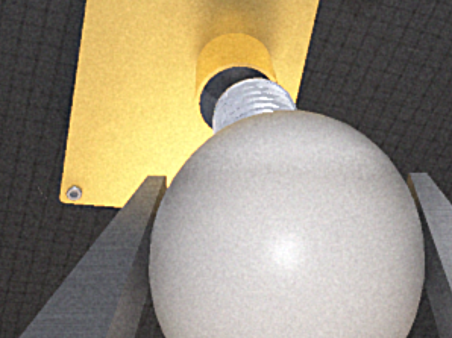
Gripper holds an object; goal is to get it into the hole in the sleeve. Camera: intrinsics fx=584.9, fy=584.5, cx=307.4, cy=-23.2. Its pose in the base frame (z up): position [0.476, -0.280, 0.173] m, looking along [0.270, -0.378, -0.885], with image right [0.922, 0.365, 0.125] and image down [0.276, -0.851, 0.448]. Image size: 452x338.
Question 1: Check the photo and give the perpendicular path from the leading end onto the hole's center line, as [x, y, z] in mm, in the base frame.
[-1.1, -7.5, 1.5]
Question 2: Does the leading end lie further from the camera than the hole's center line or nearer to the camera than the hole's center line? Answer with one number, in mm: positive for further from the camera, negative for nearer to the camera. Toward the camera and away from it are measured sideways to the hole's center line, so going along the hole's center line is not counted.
-6.4
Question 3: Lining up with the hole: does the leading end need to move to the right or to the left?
Left
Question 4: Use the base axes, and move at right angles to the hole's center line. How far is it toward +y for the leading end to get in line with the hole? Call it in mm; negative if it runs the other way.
-7.5
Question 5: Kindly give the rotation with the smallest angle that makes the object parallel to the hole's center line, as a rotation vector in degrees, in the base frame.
[1, -2, 0]
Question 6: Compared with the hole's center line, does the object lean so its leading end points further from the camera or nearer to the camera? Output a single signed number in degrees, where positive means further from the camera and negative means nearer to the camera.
0
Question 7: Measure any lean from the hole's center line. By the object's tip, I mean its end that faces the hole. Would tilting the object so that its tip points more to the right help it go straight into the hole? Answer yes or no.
yes
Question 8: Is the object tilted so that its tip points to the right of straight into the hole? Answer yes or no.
no
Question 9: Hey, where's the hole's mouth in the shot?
[238, 102]
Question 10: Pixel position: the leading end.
[254, 114]
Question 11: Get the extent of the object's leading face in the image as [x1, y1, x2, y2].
[215, 79, 291, 148]
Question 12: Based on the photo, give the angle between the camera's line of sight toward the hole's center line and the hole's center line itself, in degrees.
27
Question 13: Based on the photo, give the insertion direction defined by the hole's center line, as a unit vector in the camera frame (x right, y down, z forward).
[-0.17, -0.26, 0.95]
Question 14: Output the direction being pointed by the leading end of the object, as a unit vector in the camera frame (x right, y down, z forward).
[-0.21, -0.26, 0.94]
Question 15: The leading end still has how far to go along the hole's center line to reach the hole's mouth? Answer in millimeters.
22.0 mm
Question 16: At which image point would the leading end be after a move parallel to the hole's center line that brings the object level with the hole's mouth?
[248, 83]
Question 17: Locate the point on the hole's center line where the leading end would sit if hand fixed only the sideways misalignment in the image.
[242, 135]
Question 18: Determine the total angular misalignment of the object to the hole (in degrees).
2
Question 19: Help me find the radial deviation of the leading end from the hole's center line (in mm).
7.8
